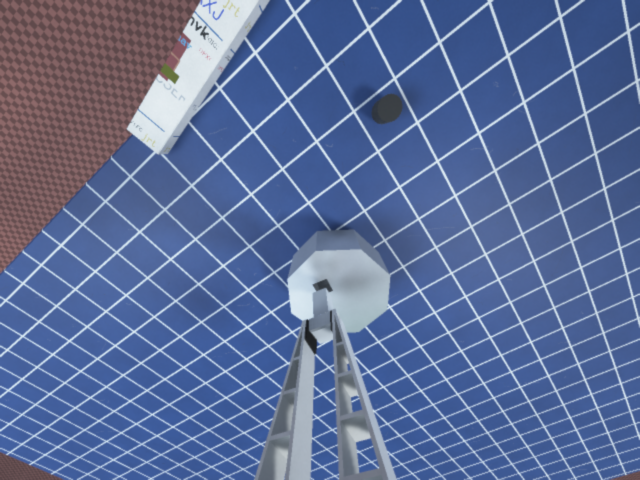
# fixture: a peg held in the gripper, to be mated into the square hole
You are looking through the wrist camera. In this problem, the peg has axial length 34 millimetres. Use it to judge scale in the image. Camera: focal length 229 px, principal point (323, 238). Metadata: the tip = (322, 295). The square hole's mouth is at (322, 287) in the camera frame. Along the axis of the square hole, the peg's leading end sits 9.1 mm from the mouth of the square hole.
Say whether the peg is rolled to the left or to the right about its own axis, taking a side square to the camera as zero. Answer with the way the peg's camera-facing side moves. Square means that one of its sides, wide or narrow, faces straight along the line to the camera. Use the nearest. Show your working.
Across its tip, its midline runs from (315, 297) to (328, 292)
Square to the camera, that would run from (314, 295) to (329, 294)
So it's rolled about 21° to the left
Answer: Left

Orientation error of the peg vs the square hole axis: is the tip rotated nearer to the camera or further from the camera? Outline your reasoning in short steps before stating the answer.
Tip at (322, 295)
30 mm back along its center line: (325, 329)
If it were straight, that would be at (322, 323)
The difference has a component of 5.8 px further from the camera
At about 1.2 px/mm, that's 5.8 / 1.2 = 4.8 mm
Its back end leans asin(4.8 / 30) = 9° that way, so its tip points nearer to the camera
Answer: Nearer

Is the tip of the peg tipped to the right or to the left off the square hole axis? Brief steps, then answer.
Tip at (322, 295)
30 mm back along its center line: (325, 329)
If it were straight, that would be at (322, 323)
The difference has a component of 3.1 px to the right
At about 1.55 px/mm, that's 3.1 / 1.55 = 2.0 mm
Its back end leans asin(2.0 / 30) = 4° that way, so its tip points to the left
Answer: Left
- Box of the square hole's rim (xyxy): [312, 278, 333, 296]
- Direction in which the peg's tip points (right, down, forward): [-0.07, -0.53, 0.84]
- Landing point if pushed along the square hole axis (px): (322, 287)
